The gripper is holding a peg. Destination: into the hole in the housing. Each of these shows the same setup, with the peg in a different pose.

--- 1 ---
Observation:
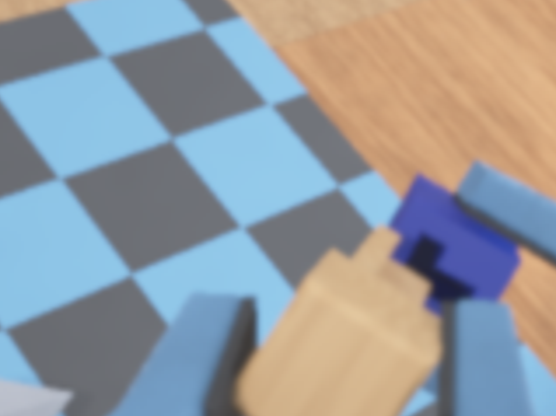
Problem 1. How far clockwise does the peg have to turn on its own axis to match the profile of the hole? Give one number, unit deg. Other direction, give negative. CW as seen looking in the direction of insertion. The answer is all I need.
-3.3
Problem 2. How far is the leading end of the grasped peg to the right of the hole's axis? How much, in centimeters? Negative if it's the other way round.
-0.7
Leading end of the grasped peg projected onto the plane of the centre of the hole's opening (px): (395, 259)

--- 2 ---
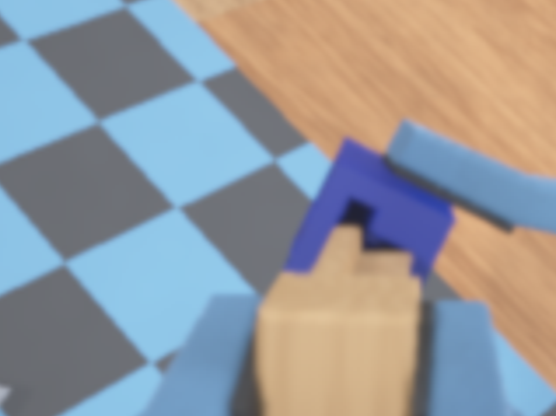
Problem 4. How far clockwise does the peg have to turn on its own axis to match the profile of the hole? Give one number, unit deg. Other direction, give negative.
24.8
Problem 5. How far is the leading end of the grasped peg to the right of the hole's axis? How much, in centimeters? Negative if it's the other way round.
0.1
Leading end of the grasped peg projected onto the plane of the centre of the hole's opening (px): (372, 257)

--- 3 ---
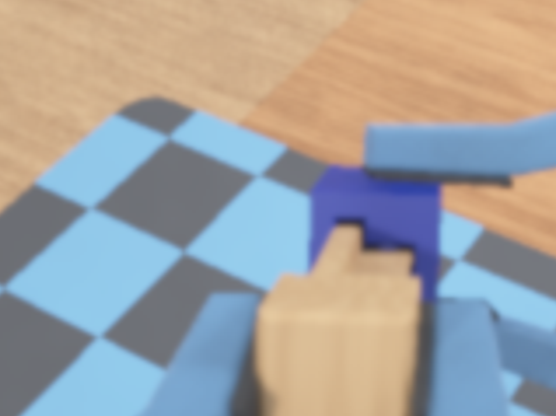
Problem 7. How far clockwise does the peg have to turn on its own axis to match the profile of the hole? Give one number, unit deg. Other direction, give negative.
0.0
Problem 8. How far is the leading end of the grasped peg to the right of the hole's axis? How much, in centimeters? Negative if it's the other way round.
0.0
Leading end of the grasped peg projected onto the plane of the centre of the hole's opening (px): (374, 259)

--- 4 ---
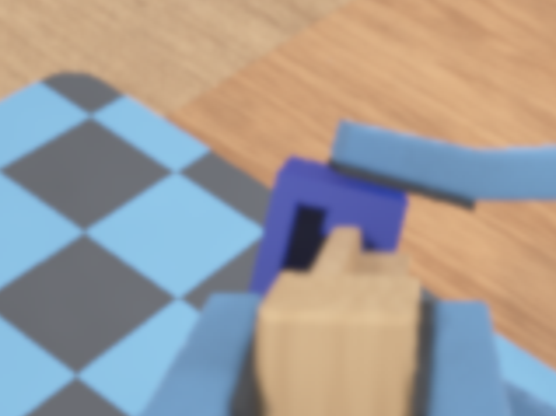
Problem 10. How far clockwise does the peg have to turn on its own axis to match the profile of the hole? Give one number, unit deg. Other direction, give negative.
12.0
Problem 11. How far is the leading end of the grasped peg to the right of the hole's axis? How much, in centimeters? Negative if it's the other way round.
0.8
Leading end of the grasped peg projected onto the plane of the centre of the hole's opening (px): (372, 264)

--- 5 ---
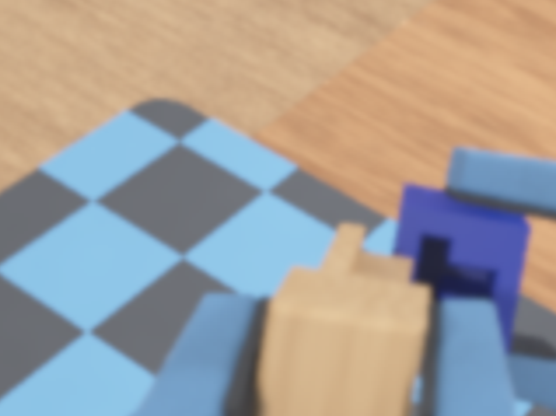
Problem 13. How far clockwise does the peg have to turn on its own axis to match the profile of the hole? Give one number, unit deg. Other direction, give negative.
0.3
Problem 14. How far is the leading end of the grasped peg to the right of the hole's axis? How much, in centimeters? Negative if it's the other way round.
-1.4
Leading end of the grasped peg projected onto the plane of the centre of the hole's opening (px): (373, 264)

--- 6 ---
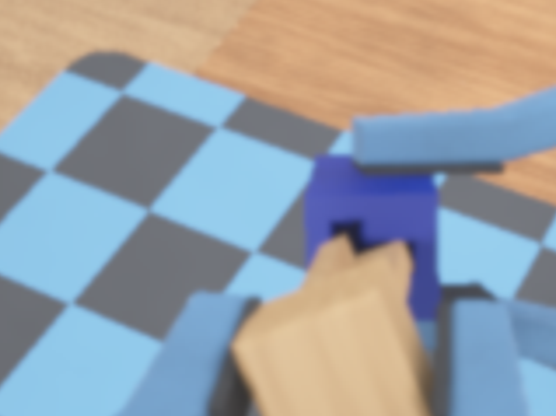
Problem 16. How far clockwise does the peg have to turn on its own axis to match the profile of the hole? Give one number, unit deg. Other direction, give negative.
20.3
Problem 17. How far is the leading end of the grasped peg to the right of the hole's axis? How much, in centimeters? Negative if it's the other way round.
0.0
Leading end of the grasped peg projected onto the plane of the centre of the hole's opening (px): (371, 260)

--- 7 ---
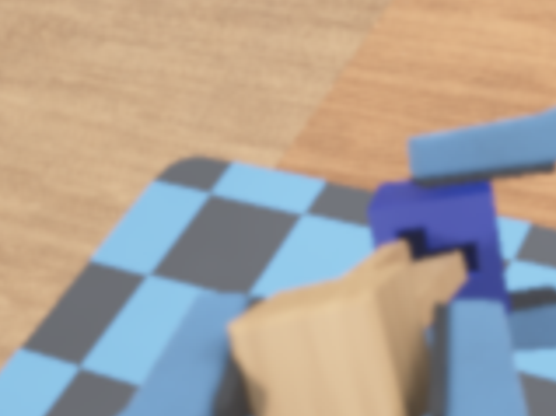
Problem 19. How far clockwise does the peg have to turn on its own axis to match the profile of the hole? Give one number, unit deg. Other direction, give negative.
6.0
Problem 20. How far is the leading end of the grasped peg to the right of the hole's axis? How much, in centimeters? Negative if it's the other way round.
-0.2
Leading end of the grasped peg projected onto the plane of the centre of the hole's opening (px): (429, 259)
